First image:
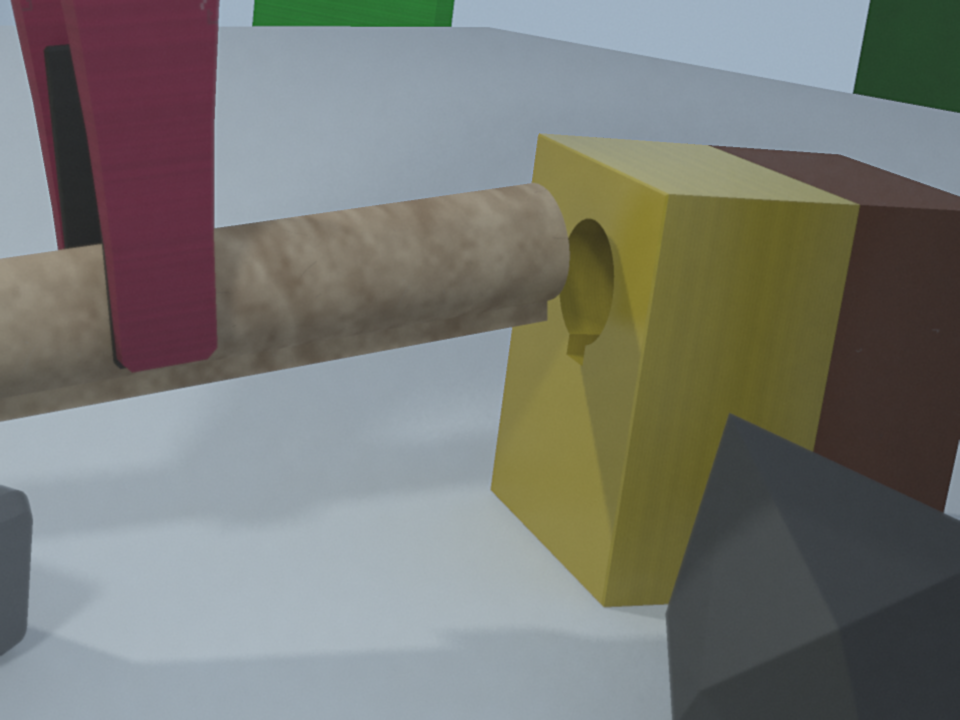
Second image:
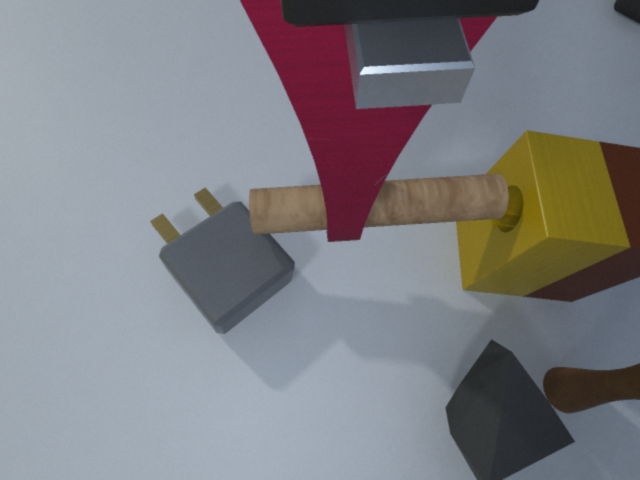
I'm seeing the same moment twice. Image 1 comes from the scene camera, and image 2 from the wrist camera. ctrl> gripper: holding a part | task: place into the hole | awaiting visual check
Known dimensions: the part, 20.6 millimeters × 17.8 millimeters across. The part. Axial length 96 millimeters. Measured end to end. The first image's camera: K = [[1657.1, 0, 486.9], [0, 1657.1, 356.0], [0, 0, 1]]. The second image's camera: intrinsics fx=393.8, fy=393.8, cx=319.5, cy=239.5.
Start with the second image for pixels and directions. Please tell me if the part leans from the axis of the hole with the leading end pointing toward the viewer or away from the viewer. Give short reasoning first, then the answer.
If it were straight, the part would be seen about 61° from end-on
It's seen about 64° from end-on
Its back end leans 64 - 61 = 3° away from the viewer, so its leading end points toward the viewer
=> Toward
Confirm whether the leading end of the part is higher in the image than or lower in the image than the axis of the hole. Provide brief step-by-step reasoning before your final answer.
Leading end at (497, 196), hole at (508, 208)
Gap along the axis ≈ 8.0 mm
Pushed straight in, it lands at (515, 198)
Its miss has a component of 10.9 px toward the top of the picture
Scale that way ≈ 2.52 px/mm
Offset = 10.9 / 2.52 = 4.3 mm
=> Higher
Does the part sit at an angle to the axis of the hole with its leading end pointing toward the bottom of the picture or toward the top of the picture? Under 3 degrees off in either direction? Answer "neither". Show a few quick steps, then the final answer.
Leading end at (497, 196)
50 mm back along its center line: (371, 204)
If it were straight, that would be at (373, 179)
The difference has a component of 25.0 px toward the bottom of the picture
At about 2.61 px/mm, that's 25.0 / 2.61 = 9.6 mm
Its back end leans asin(9.6 / 50) = 11° that way, so its leading end points toward the top of the picture
=> Up
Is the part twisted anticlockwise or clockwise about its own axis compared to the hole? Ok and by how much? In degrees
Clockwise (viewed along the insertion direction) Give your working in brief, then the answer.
Across its leading end, its midline runs from (491, 177) to (503, 215)
Matched to the hole, that would run from (491, 177) to (502, 216)
So it's rolled about 1° anticlockwise
=> 1 degree anticlockwise
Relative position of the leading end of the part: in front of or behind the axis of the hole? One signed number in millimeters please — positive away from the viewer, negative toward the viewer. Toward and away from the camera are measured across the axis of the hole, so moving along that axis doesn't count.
-3.8
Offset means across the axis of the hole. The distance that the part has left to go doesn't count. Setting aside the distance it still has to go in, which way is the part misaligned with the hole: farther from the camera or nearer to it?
Nearer
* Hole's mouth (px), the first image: (585, 282)
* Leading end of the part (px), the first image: (538, 242)
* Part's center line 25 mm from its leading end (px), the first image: (387, 266)
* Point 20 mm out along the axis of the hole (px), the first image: (463, 277)
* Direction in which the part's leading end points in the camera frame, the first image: [0.88, -0.17, 0.44]
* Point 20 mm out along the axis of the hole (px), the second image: (461, 202)
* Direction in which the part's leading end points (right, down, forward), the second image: [1.00, -0.07, 0.02]
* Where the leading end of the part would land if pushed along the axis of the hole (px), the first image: (587, 244)
